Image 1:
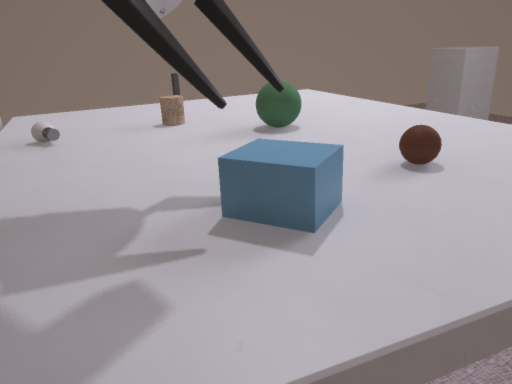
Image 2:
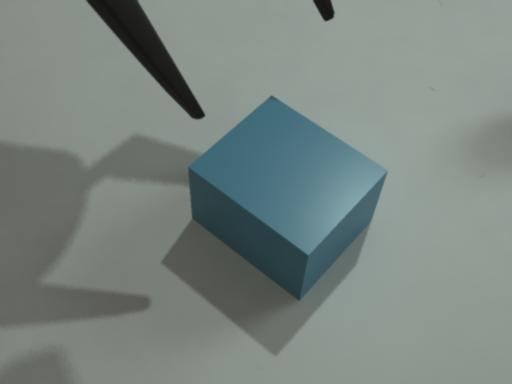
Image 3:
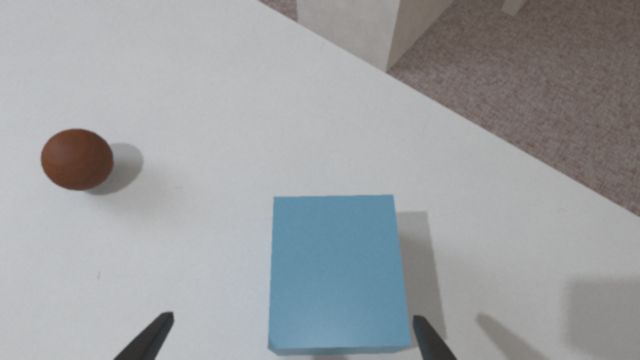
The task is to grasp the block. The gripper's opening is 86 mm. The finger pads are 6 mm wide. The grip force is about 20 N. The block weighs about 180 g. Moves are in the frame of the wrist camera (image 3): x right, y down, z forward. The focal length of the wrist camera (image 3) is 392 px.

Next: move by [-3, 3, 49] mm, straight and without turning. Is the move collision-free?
No
